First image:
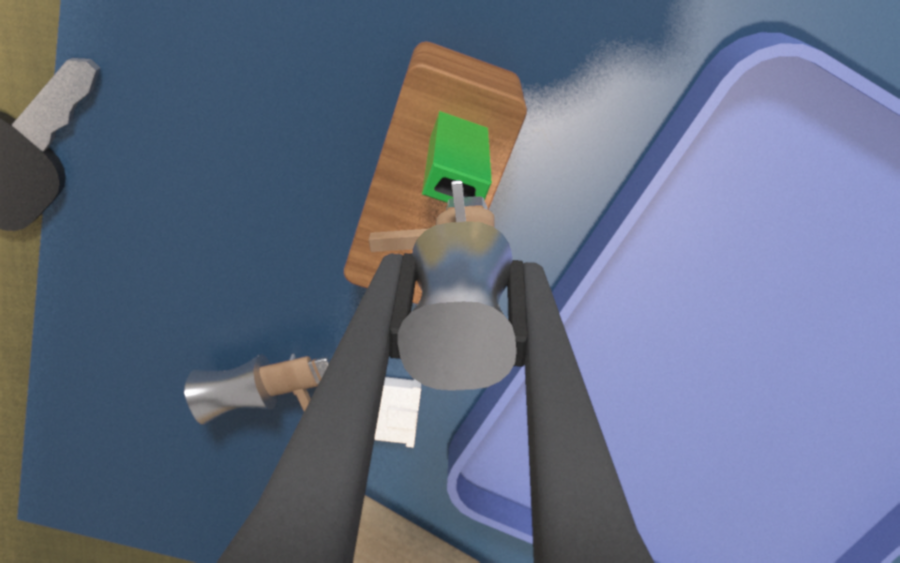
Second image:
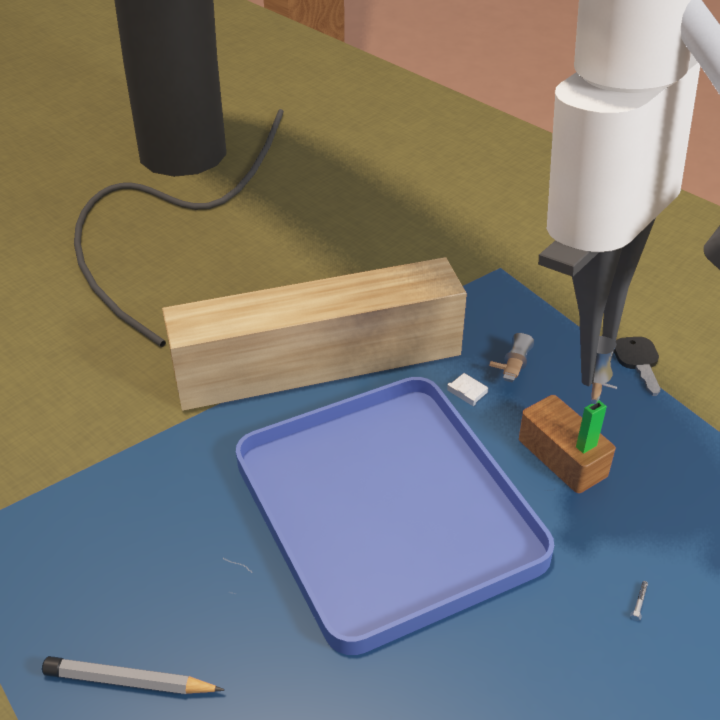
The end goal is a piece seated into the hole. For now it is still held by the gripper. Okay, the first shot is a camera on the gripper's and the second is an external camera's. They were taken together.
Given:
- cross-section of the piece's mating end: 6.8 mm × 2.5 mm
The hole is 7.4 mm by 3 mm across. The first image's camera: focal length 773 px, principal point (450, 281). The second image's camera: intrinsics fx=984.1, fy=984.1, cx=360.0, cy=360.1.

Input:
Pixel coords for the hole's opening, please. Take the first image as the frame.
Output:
(456, 189)
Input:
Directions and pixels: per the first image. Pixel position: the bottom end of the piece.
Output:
(466, 203)
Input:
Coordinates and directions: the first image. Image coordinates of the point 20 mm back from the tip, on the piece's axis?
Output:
(462, 270)
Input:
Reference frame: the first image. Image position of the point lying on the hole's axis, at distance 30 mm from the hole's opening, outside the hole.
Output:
(453, 270)
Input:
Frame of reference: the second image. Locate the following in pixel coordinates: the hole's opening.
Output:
(595, 406)
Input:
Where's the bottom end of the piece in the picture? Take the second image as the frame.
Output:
(595, 400)
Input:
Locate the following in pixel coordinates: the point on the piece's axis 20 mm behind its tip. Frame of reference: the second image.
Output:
(598, 371)
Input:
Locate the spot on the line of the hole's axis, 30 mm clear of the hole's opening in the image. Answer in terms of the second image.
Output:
(605, 365)
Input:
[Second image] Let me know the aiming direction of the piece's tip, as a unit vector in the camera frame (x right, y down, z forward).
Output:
[0.06, 0.78, 0.63]
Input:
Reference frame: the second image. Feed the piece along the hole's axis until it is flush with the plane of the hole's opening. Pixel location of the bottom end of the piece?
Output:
(593, 408)
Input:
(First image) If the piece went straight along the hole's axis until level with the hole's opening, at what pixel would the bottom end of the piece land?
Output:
(466, 191)
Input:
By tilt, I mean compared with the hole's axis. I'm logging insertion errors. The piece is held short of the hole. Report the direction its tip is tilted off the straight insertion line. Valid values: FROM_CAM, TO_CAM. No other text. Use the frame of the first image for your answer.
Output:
TO_CAM
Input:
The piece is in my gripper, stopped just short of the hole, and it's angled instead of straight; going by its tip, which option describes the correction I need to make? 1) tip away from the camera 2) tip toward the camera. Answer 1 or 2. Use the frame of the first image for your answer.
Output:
1
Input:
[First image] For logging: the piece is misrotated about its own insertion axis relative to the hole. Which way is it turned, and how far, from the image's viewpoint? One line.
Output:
counterclockwise 25 degrees
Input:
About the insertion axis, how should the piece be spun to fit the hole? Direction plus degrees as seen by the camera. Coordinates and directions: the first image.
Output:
CW 25°
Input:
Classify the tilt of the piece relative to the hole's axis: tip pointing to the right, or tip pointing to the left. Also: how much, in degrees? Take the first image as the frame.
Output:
1° right
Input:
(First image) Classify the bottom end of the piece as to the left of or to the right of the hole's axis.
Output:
Right
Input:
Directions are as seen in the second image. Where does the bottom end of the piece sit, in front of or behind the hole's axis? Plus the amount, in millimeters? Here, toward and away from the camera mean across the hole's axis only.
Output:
1.5 mm in front
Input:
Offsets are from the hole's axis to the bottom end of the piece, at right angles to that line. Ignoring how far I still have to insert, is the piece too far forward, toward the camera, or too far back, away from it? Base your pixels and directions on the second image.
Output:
It's too far forward.
